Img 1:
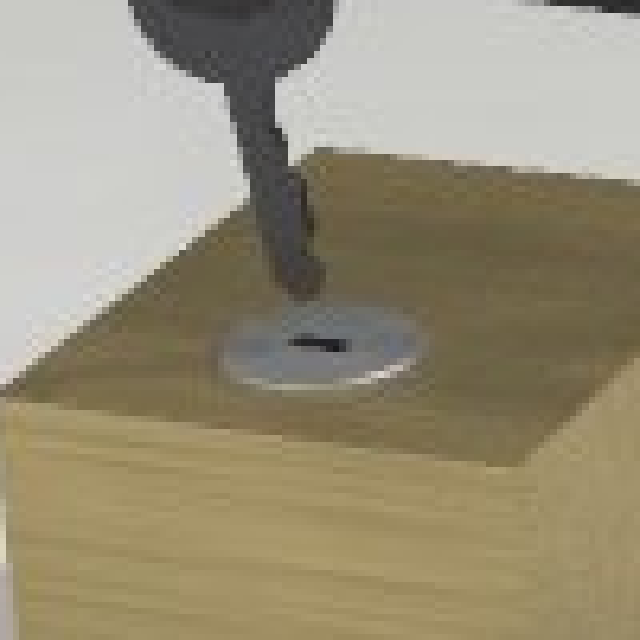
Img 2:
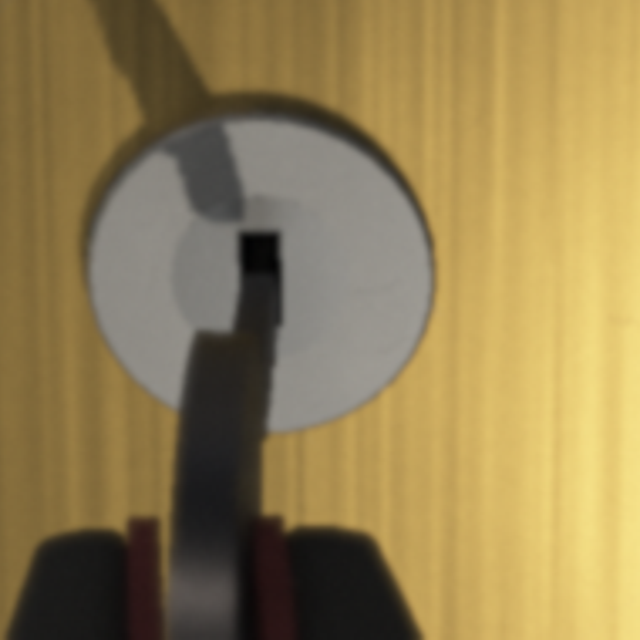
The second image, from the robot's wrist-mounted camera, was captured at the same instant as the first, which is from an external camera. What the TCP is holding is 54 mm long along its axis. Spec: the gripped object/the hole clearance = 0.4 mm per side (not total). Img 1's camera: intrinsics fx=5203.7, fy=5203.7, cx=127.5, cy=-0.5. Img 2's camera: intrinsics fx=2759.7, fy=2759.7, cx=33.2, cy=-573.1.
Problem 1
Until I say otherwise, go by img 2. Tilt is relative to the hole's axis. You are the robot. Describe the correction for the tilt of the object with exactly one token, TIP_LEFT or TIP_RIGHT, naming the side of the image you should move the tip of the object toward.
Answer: TIP_LEFT
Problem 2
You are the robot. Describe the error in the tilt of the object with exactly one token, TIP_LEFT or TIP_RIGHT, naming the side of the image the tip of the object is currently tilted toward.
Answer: TIP_RIGHT
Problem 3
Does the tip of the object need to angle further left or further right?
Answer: Further left
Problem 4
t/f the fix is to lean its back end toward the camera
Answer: false
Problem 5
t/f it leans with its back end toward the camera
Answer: true
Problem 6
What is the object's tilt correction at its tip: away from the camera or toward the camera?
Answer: The tip needs 8° toward the camera.
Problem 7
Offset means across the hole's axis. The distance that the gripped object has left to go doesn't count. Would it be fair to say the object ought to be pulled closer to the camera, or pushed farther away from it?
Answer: pushed
